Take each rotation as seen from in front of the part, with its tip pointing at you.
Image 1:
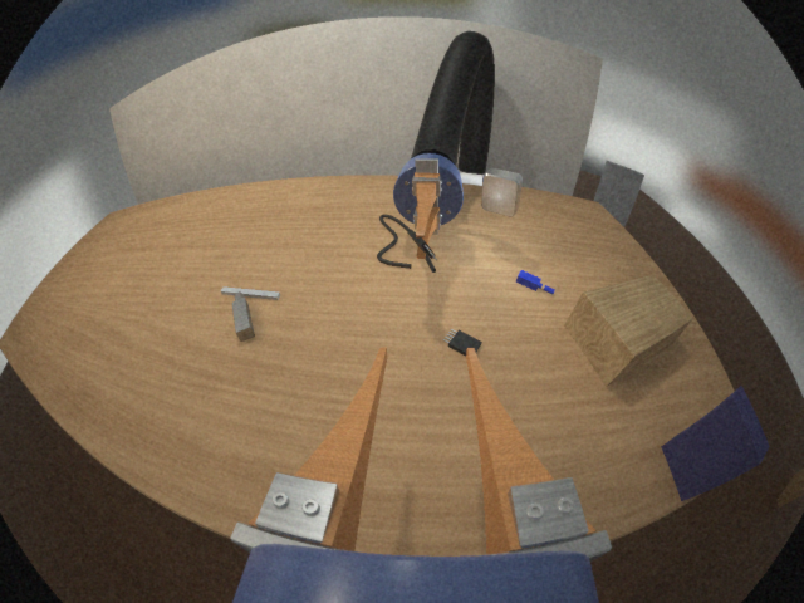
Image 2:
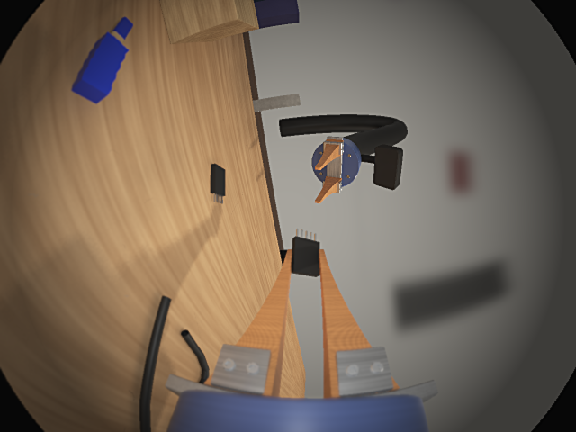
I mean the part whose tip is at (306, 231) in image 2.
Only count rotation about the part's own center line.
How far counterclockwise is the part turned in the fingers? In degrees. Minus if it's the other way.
30

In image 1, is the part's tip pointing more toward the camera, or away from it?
Toward
